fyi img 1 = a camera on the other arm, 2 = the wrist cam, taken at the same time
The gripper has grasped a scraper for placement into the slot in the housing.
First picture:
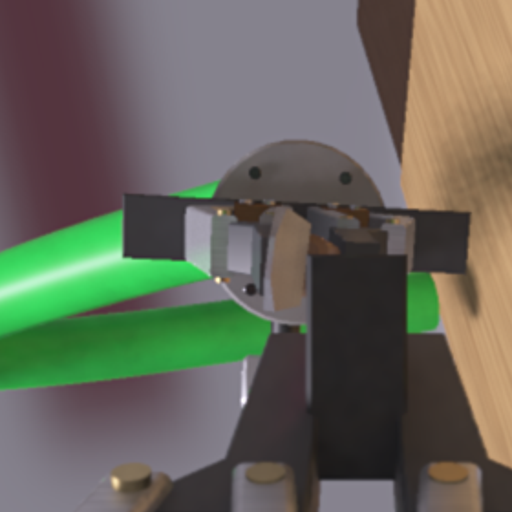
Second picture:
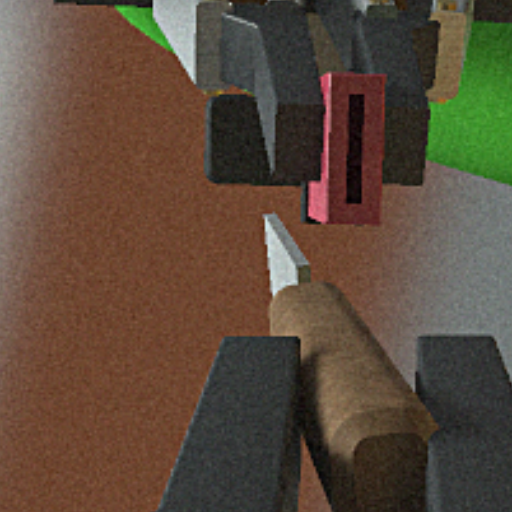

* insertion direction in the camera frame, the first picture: [0.00, 0.00, -1.00]
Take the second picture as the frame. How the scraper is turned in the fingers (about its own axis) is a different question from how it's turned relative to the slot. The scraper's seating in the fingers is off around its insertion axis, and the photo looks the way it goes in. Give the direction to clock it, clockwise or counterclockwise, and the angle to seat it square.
clockwise, 5°
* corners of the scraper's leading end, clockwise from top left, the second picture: x=266, y=239, x=271, y=238, x=275, y=278, x=270, y=279
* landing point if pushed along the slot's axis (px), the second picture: x=270, y=257
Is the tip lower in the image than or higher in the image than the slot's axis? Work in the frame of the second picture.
lower
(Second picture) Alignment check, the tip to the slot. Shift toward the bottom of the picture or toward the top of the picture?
up
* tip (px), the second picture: x=271, y=258
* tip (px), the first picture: x=269, y=258
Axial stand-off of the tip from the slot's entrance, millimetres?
Unclear from this far: roughly 0 to 21 mm. A closer look would settle it.
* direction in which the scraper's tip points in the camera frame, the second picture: [-0.14, -0.27, 0.95]
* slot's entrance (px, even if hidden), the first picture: x=356, y=373
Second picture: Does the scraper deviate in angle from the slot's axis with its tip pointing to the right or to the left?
left
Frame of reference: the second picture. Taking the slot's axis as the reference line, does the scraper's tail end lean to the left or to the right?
right
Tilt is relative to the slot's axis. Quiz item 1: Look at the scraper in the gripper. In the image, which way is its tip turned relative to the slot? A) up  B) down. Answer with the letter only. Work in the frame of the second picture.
A
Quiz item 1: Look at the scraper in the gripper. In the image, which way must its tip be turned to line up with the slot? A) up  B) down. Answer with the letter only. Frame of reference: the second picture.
B
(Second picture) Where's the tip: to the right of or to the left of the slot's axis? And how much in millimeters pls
left, 15.8 mm
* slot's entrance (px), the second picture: x=355, y=149
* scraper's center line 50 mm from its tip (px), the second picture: x=300, y=314
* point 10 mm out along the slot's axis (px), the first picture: x=356, y=374
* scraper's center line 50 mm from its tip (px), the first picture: x=297, y=263
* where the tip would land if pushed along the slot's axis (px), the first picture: x=268, y=255
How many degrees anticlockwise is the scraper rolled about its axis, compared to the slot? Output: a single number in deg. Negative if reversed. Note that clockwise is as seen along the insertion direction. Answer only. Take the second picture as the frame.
8
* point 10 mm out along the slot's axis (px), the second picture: x=361, y=148
